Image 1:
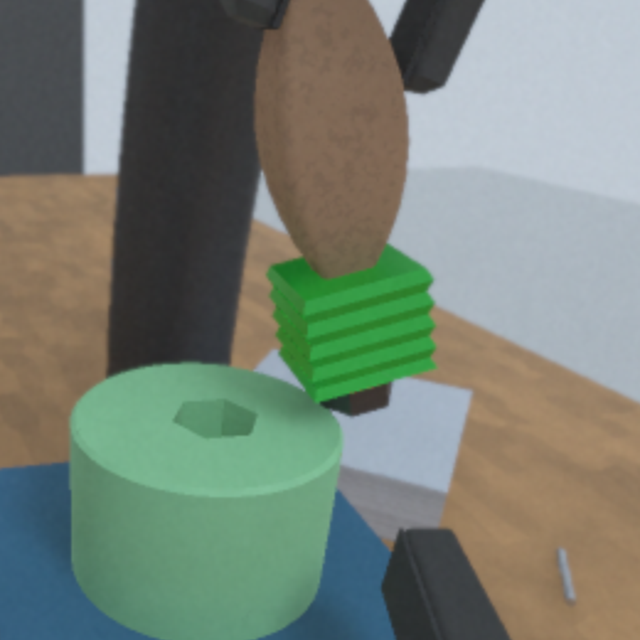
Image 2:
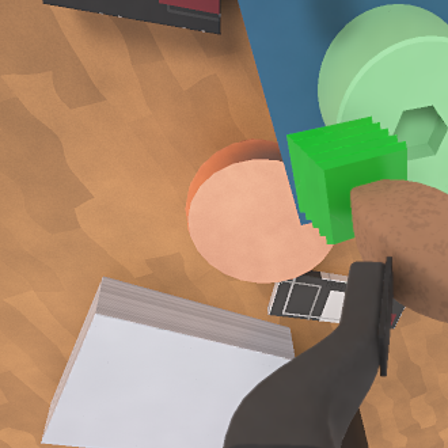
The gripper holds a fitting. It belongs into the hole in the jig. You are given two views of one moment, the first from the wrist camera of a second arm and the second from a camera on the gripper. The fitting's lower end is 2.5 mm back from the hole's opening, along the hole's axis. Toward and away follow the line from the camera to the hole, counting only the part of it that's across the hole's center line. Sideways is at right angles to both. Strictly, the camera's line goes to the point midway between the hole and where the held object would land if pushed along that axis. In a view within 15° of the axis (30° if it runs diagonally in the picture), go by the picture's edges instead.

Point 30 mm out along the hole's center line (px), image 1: x=228, y=264
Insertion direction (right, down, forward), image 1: [-0.04, 0.90, 0.44]
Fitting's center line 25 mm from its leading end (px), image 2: x=364, y=192
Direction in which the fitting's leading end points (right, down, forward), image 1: [0.22, 0.85, 0.48]
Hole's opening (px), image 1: x=215, y=417
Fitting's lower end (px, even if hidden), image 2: x=322, y=153
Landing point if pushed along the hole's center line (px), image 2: x=320, y=149
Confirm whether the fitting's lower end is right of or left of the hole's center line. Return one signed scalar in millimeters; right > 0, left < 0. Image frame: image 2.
-26.8
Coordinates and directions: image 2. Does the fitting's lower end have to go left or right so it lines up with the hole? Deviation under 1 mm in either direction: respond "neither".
Right
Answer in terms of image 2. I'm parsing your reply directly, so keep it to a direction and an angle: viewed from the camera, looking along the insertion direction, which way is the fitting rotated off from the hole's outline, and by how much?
clockwise 5°
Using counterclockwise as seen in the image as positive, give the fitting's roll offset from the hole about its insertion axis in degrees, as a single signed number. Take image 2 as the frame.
-5
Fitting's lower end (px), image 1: x=356, y=397
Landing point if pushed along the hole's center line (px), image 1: x=354, y=408
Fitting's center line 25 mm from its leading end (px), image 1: x=344, y=280
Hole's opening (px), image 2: x=420, y=133
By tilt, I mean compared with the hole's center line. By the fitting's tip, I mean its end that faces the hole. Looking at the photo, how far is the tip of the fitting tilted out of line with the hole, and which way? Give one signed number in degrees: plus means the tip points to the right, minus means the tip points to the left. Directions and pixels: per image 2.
-14°
